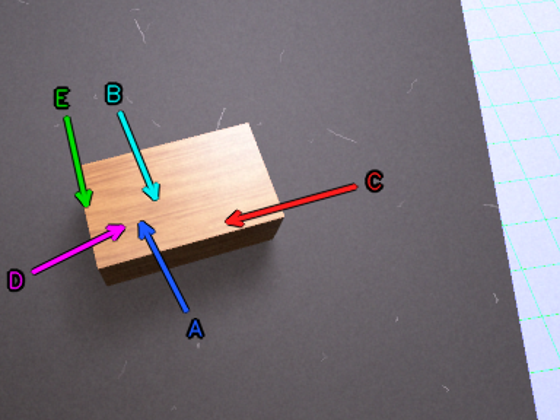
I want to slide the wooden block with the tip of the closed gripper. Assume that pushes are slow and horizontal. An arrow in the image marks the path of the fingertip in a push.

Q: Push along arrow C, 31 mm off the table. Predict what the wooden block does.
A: It slides, and turns clockwise by about 15° (seen from above).
